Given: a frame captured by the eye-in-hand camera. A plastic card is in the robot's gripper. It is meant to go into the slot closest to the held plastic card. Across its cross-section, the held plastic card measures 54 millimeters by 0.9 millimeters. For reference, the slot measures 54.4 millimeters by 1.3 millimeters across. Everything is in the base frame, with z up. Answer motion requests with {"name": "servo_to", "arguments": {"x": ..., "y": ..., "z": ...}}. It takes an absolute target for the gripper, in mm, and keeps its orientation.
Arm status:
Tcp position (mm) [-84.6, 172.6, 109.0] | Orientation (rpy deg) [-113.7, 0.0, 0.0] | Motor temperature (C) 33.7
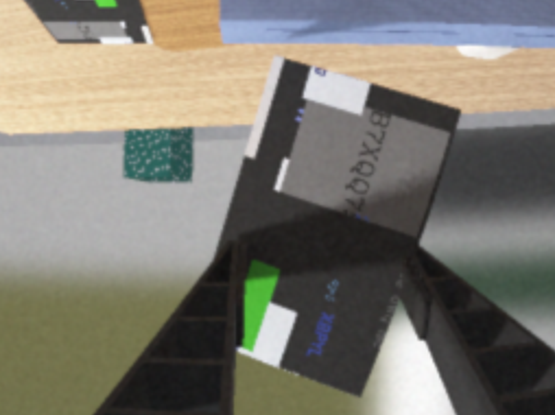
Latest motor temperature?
33.7 C

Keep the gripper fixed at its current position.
{"name": "servo_to", "arguments": {"x": -84.6, "y": 172.6, "z": 109.0}}
